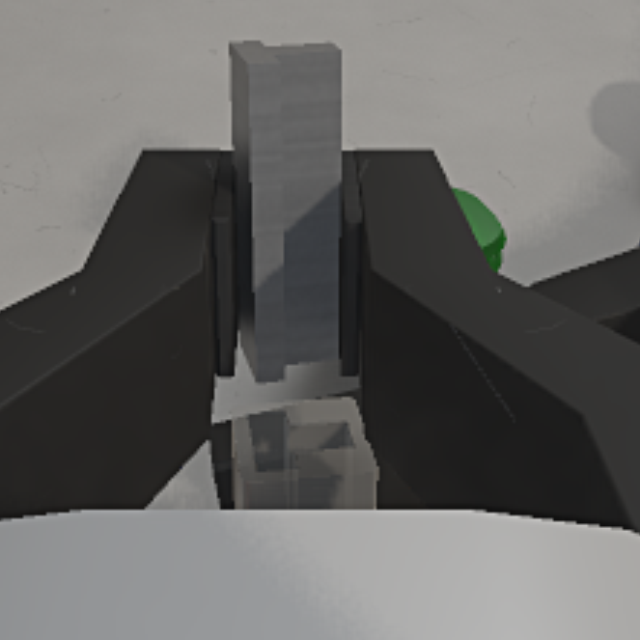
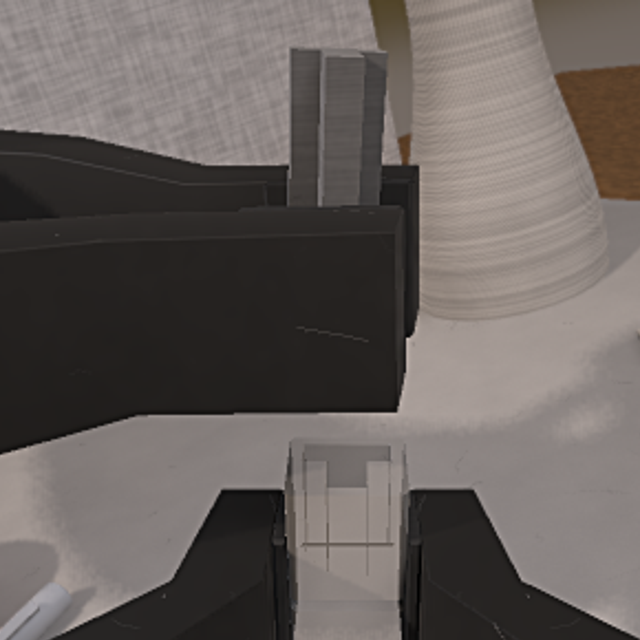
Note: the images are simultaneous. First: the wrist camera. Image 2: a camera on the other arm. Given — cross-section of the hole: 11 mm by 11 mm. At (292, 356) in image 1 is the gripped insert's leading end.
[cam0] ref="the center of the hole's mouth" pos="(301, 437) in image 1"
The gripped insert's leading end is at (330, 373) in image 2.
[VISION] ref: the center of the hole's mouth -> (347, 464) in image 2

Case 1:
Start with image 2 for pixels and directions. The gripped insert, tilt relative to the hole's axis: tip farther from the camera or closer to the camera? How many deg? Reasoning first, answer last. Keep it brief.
Tip at (330, 373)
30 mm back along its center line: (340, 86)
If it were straight, that would be at (326, 85)
The difference has a component of 0.1 px closer to the camera
At about 1.17 px/mm, that's 0.1 / 1.17 = 0.1 mm
Its tail end leans asin(0.1 / 30) = 0° that way
=> 0 degrees
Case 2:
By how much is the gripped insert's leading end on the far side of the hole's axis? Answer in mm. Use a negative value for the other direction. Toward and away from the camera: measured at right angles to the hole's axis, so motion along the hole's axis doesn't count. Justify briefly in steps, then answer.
Image 2: tip at (330, 373), hole at (347, 464)
Image 1: tip at (292, 356), hole at (301, 437)
Let g be the gap along the axis, d the offset away from image 2's camera, and s the offset to the right in image 2
s ≈ -1.8 mm
In image 2 it looks 10.7 mm out along the axis: 0.88 g + 0.48 d = 10.7
In image 1 it looks -0.9 mm across the axis (right is positive): -0.99 d - 0.15 s = -0.9
Solving: g = 11.5 mm, d = 1.2 mm
=> 1.2
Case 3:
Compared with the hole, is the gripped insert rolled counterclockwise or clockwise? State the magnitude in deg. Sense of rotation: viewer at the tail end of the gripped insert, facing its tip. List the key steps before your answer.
Across its tip, its midline runs from (289, 373) to (371, 373)
Matched to the hole, that would run from (289, 371) to (371, 374)
So it's rolled about 6° counterclockwise
=> counterclockwise, 6 degrees
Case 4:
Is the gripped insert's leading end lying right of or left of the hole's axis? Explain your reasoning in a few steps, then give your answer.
Tip at (330, 373), hole at (347, 464)
Gap along the axis ≈ 11.5 mm
Pushed straight in, it lands at (332, 460)
Its miss has a component of 14.9 px left
Scale that way ≈ 8.09 px/mm
Offset = 14.9 / 8.09 = 1.8 mm
=> left
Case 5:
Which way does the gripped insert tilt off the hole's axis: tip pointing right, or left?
left
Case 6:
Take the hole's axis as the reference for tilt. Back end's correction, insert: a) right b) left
b
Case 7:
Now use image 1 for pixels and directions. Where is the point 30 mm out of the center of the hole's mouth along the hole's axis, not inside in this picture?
(300, 187)
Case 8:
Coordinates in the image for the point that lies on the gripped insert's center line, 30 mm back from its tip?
(288, 79)
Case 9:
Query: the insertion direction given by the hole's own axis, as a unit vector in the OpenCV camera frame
[0.01, 0.92, 0.39]
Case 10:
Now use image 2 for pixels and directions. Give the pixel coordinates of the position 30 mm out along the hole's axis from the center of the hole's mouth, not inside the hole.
(345, 211)
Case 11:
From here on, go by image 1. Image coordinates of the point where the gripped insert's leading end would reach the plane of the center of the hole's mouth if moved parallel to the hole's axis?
(292, 447)
